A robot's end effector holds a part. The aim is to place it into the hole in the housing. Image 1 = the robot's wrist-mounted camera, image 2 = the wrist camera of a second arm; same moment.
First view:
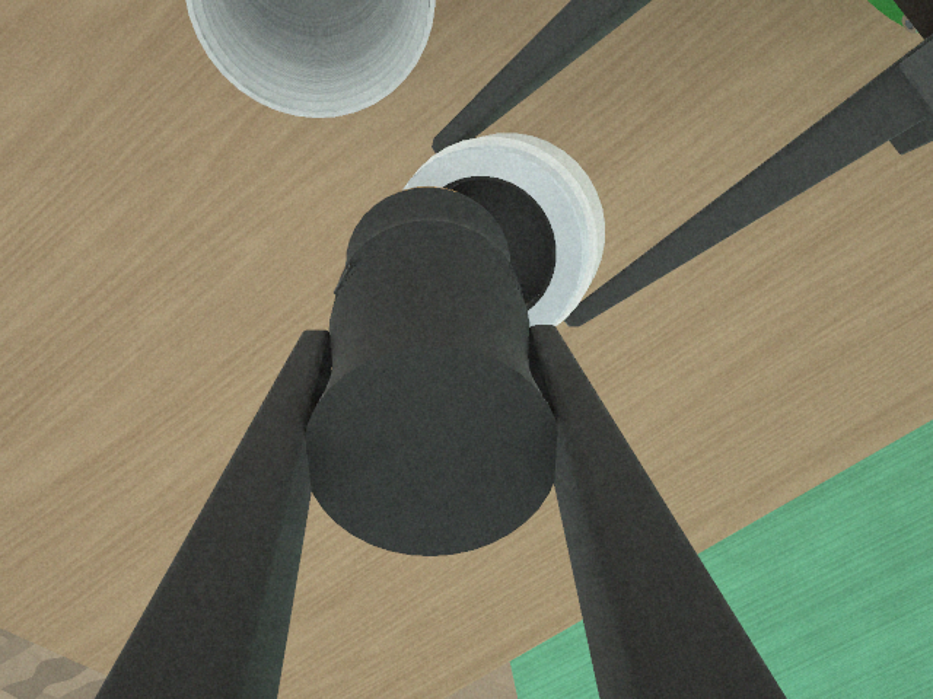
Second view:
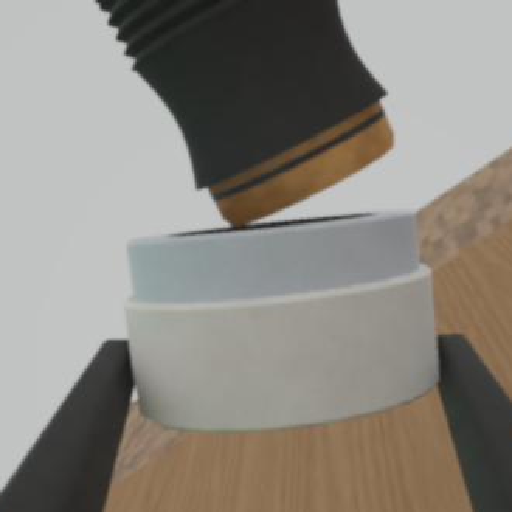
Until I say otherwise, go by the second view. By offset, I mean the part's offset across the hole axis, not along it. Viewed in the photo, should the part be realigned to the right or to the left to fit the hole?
Left

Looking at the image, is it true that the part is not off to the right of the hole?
No

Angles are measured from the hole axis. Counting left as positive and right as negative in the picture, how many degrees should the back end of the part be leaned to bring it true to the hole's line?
-20°

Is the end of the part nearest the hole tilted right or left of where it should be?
right

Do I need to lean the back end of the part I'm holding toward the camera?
No.

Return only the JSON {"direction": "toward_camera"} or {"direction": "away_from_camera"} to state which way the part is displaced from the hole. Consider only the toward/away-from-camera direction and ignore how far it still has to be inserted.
{"direction": "away_from_camera"}

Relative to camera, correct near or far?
Near
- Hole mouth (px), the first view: x=481, y=252
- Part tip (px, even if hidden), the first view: x=428, y=253
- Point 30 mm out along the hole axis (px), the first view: x=436, y=286
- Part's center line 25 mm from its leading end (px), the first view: x=429, y=309
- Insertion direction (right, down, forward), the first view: [0.26, -0.29, 0.92]
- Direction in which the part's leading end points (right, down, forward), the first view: [-0.05, -0.48, 0.88]
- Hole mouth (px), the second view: x=270, y=224
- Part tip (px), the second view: x=311, y=184
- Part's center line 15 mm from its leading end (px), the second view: x=265, y=87
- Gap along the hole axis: 4.9 mm
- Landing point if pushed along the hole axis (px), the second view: x=315, y=218
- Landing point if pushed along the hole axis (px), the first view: x=435, y=248
